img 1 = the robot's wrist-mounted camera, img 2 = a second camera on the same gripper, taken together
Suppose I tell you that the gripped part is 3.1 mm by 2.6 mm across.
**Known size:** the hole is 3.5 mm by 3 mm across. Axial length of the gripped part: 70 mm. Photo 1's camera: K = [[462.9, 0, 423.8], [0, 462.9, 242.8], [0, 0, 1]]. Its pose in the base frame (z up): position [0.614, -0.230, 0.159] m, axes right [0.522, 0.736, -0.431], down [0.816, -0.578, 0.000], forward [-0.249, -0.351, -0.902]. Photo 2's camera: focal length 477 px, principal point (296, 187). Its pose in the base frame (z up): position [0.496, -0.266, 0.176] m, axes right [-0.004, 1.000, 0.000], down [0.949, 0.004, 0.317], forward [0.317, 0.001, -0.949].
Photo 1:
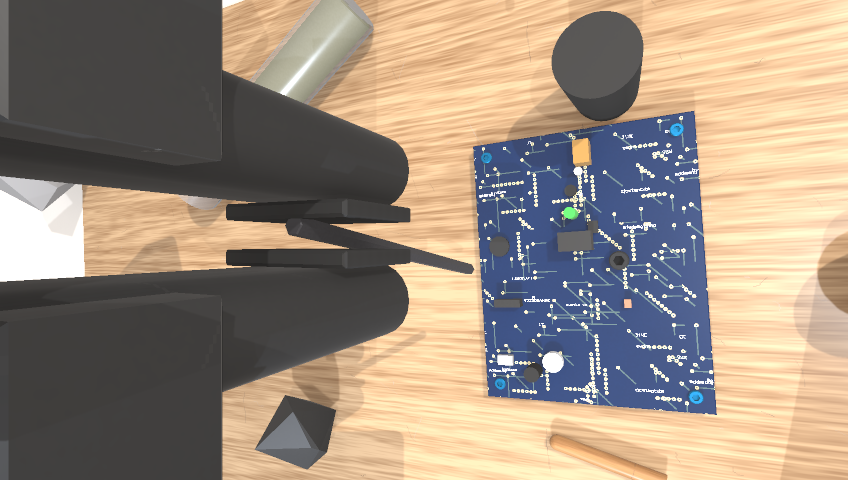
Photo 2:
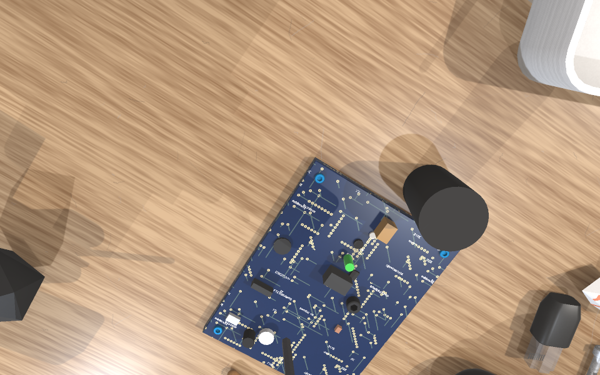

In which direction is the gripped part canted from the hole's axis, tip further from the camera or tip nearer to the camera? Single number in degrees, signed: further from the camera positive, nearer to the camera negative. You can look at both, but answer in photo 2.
6

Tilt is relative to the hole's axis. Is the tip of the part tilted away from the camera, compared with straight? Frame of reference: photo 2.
Yes

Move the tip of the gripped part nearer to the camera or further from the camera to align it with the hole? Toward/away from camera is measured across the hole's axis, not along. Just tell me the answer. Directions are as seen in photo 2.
Further

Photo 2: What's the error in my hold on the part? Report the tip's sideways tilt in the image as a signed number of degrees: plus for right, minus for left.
-5°

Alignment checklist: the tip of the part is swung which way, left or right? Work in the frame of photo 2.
left
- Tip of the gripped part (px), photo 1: (469, 269)
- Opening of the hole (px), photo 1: (618, 260)
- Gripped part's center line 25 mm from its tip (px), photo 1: (431, 259)
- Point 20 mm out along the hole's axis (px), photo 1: (615, 262)
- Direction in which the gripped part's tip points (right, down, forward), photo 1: [0.43, 0.14, 0.89]
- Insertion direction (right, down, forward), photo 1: [0.43, 0.00, 0.90]
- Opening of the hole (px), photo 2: (354, 307)
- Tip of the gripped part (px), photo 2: (286, 341)
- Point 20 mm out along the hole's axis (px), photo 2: (359, 335)
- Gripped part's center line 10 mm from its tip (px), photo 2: (287, 357)
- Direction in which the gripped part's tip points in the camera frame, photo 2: [-0.08, -0.21, 0.97]
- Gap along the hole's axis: 50.0 mm
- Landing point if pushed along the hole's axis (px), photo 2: (288, 269)
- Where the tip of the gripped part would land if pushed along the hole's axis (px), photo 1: (515, 262)

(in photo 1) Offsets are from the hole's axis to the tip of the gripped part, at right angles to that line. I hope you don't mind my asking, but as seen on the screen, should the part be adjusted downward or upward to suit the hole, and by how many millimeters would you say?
Upward, 1.2 mm

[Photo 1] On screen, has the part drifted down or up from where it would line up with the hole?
Down

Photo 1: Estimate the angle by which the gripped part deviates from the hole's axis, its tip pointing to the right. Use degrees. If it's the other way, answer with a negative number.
0
